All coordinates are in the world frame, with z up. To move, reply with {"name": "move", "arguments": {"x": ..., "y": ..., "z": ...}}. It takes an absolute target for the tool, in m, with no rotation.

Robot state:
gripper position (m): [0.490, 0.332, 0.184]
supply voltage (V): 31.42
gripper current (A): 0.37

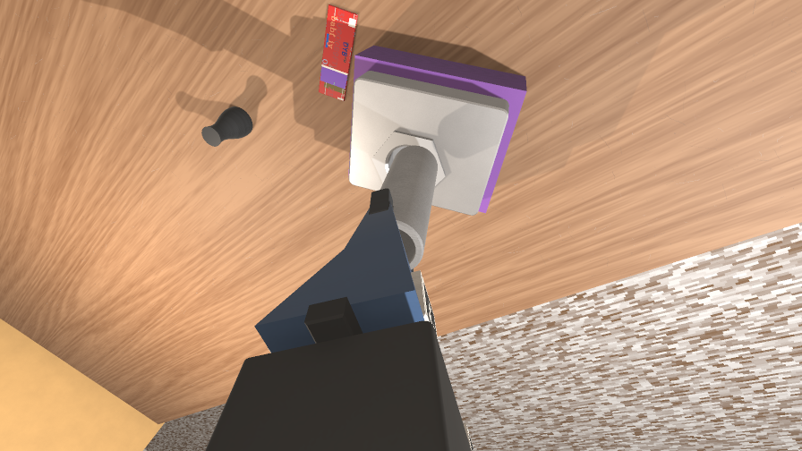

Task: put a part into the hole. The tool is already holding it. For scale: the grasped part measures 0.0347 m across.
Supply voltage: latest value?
31.42 V

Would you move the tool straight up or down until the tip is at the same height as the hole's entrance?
{"name": "move", "arguments": {"x": 0.490, "y": 0.332, "z": 0.167}}

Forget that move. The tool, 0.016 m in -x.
{"name": "move", "arguments": {"x": 0.474, "y": 0.332, "z": 0.184}}
